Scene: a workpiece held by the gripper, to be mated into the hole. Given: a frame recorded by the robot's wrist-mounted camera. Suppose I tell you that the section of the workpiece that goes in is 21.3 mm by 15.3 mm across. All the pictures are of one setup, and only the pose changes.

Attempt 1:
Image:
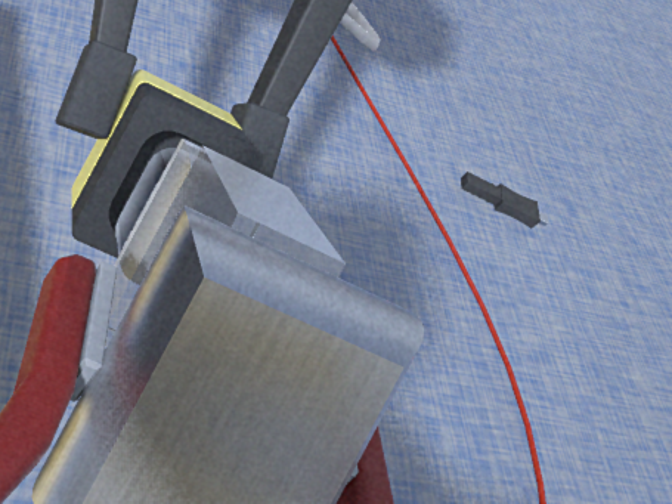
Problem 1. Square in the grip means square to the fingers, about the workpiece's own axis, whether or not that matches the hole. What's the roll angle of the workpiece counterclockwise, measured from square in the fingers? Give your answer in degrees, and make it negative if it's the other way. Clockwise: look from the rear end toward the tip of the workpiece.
0.0
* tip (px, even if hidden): [169, 204]
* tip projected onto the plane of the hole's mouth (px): [165, 192]
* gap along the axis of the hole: 6 mm

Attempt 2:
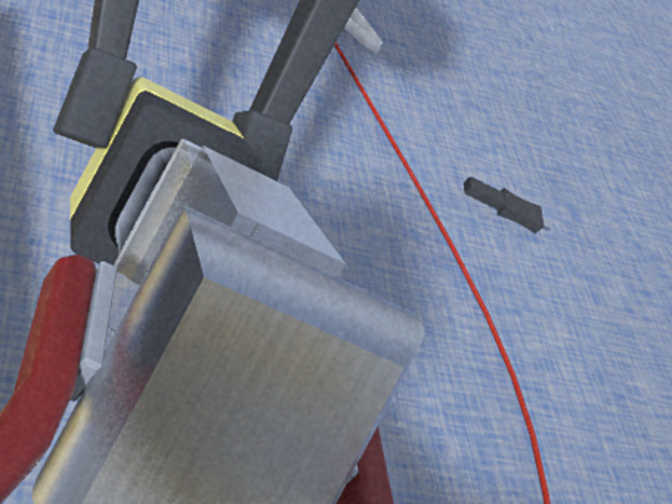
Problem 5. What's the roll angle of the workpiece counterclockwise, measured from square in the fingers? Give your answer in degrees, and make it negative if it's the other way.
0.0
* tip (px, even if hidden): [169, 204]
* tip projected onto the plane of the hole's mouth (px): [168, 200]
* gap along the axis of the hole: 2 mm

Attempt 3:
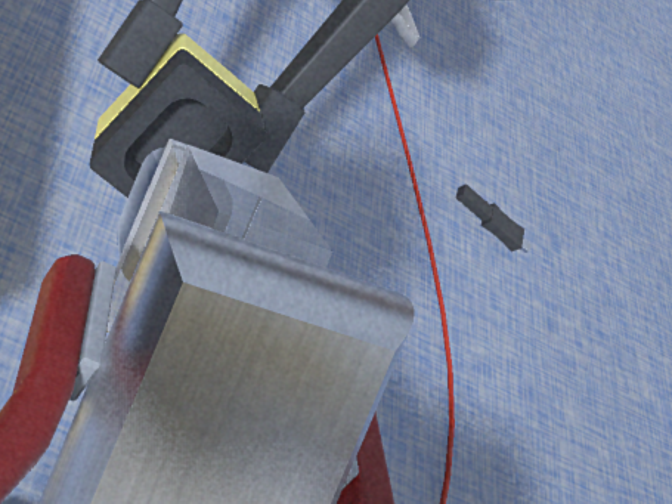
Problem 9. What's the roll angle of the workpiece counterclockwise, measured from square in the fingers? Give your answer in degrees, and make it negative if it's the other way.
5.8
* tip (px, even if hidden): [167, 204]
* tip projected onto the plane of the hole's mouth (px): [167, 147]
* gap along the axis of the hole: 24 mm

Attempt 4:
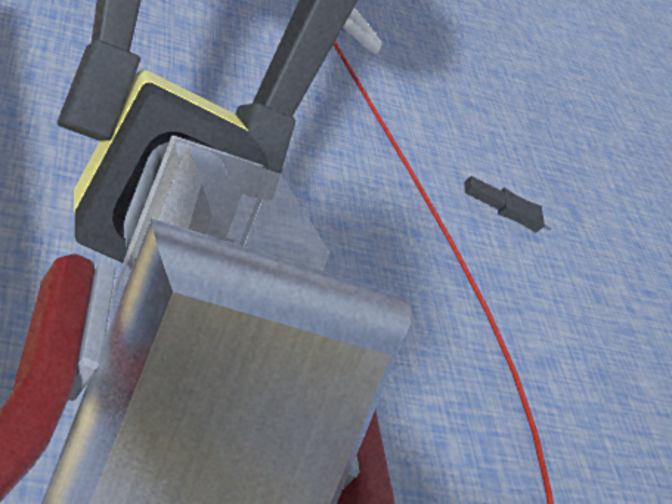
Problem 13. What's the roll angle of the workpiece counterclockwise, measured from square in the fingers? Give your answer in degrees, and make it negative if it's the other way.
7.8
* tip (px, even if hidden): [175, 198]
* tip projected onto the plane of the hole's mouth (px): [173, 192]
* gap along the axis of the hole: 3 mm

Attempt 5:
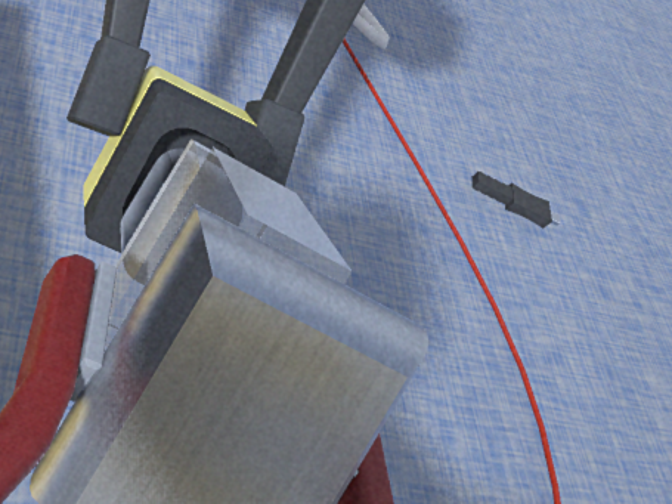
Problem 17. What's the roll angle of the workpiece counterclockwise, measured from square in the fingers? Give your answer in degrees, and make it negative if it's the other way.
-2.8
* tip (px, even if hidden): [174, 205]
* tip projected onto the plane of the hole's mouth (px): [172, 199]
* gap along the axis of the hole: 3 mm

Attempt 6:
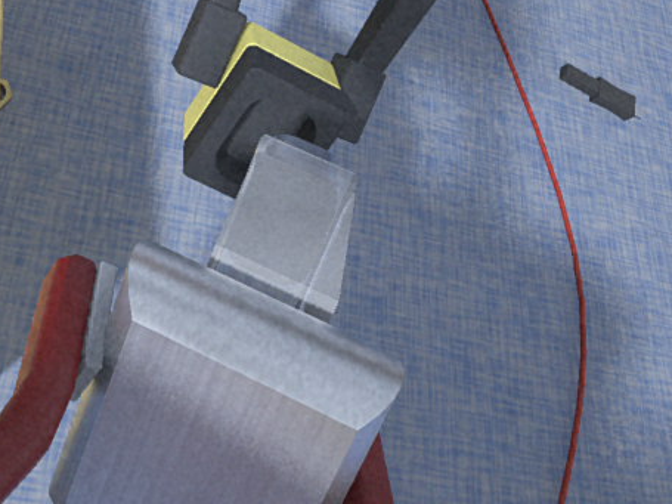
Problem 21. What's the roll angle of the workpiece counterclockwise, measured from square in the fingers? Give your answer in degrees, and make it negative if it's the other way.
12.4
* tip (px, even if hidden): [291, 189]
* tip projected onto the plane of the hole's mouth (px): [278, 114]
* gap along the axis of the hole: 26 mm
